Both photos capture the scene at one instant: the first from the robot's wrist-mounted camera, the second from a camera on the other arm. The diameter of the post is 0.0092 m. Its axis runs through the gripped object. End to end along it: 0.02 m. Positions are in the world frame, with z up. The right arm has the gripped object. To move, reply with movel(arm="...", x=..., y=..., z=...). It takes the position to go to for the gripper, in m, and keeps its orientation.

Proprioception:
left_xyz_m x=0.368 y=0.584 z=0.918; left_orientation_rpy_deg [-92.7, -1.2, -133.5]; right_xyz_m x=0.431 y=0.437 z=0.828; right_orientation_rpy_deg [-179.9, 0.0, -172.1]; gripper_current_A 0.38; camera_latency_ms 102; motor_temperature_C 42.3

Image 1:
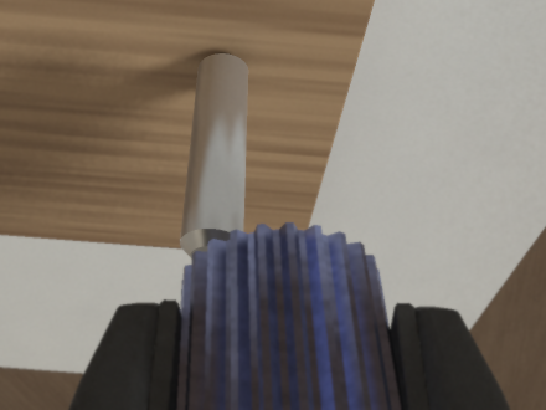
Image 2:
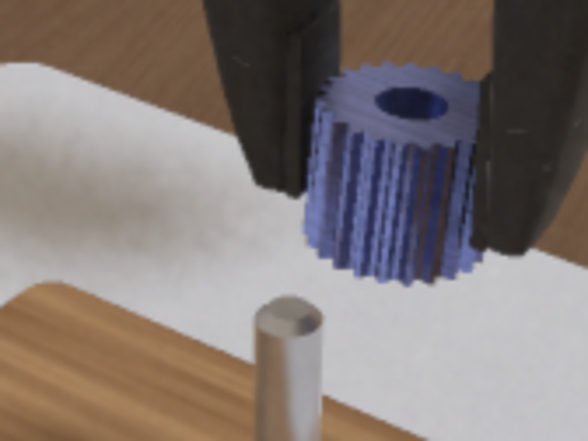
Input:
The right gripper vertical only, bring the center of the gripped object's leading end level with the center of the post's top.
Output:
movel(arm="right", x=0.431, y=0.437, z=0.820)

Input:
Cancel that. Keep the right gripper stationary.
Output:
movel(arm="right", x=0.431, y=0.437, z=0.828)
